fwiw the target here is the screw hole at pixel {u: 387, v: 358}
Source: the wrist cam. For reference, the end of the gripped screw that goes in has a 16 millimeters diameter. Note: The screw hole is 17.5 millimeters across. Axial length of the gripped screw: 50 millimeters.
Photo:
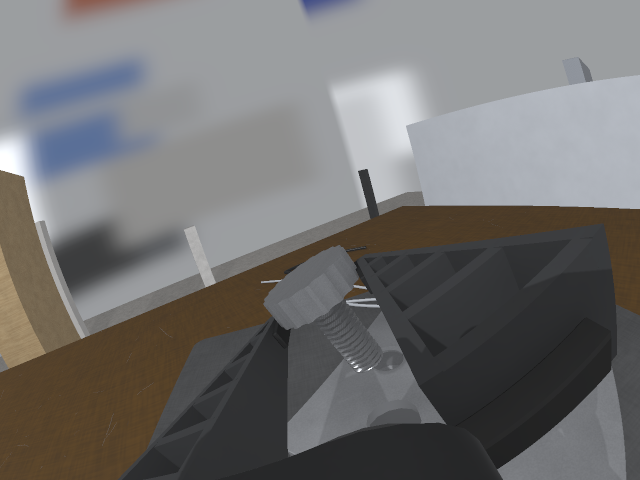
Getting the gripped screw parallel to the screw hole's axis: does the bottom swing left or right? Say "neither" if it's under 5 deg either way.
Left

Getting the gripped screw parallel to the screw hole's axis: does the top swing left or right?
Right

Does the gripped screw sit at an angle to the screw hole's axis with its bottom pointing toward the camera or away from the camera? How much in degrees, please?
Toward, 2 deg

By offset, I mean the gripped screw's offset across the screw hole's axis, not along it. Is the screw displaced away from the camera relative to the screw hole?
No

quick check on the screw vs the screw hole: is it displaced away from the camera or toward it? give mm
toward the camera, 20.3 mm

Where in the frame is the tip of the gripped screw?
(368, 360)

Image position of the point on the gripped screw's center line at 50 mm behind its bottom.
(302, 274)

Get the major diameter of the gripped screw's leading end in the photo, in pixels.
32 px

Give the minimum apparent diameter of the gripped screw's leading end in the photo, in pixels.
17 px

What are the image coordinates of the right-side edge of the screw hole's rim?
(402, 354)

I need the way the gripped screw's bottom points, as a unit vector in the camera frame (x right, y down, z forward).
[0.57, 0.81, 0.15]

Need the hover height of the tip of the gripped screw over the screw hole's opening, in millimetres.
17.9 mm

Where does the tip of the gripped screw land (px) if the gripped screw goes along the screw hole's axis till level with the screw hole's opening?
(375, 387)
